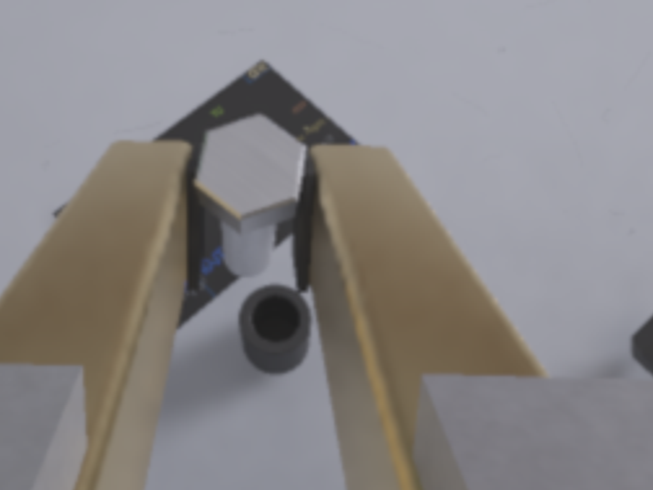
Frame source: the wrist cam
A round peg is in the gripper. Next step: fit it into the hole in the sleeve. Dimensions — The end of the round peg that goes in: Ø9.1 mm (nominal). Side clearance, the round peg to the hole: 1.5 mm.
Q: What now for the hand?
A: Swing the round peg's back end 3° left and 6° away from the camera, pivoting on its lower end. Move the round peg 5 mm right and 4 mm away from the camera. Then slide it straight in.

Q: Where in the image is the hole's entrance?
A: (275, 318)

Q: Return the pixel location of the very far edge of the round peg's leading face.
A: (246, 239)

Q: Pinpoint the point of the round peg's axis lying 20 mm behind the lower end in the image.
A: (249, 219)

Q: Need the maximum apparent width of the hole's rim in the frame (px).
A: 48

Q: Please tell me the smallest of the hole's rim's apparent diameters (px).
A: 46

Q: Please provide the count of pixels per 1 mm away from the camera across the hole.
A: 3.8

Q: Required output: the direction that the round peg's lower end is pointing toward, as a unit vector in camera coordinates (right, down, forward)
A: [0.00, 0.38, 0.93]

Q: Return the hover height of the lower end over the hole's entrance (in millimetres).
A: 49

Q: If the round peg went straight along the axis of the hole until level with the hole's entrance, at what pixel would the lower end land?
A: (255, 333)
